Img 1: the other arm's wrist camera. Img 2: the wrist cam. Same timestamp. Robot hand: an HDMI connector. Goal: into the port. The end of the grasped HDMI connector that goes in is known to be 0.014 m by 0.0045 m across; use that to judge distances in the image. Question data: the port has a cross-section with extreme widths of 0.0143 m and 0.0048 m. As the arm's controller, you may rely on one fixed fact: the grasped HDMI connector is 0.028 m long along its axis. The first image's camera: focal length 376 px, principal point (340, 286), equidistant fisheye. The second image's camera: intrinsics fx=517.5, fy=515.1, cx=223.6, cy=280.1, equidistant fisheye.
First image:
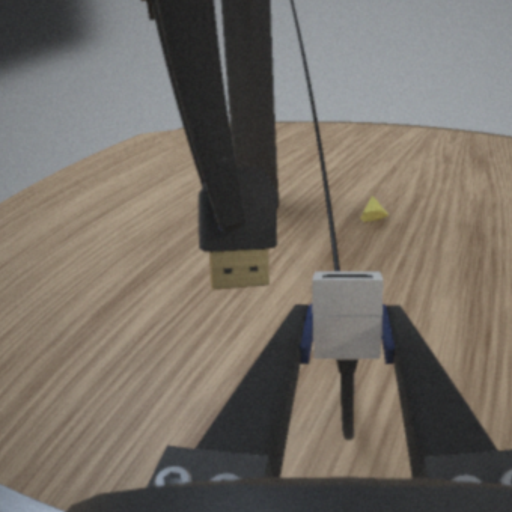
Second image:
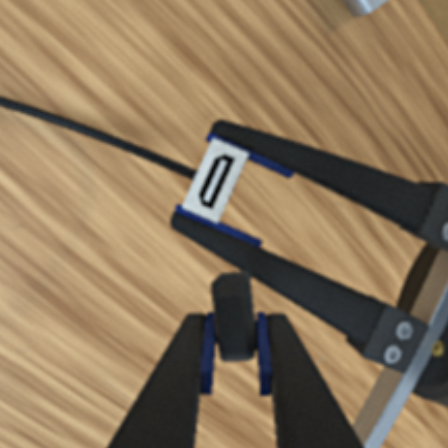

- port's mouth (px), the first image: (347, 275)
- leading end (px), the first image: (239, 286)
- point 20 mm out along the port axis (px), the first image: (347, 204)
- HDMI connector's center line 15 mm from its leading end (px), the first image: (237, 224)
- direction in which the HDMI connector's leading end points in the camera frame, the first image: [0.00, 0.98, 0.18]
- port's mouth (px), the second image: (215, 180)
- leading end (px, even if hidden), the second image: (239, 303)
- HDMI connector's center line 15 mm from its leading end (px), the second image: (235, 314)
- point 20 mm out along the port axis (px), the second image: (211, 175)
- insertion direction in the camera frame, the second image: [0.02, -0.15, 0.99]
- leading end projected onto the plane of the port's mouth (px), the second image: (239, 302)
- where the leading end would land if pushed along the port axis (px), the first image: (239, 292)

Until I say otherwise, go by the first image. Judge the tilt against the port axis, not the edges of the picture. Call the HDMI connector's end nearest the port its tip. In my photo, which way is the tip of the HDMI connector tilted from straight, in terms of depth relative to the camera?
Toward the camera

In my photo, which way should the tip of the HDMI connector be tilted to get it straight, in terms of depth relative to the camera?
Away from the camera

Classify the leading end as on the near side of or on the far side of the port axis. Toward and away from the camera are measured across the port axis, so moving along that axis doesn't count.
near side

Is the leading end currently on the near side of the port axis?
yes

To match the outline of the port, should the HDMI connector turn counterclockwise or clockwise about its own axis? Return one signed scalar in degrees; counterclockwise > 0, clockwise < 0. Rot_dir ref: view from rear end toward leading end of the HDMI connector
-31

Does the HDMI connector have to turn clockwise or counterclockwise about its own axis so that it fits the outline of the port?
clockwise

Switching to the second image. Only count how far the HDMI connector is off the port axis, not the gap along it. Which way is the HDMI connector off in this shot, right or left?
It's off to the right.

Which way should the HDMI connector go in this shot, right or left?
It should go left.

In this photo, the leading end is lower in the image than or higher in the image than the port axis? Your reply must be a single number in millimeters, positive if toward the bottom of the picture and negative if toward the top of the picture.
31

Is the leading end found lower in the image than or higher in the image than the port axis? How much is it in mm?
31 mm lower
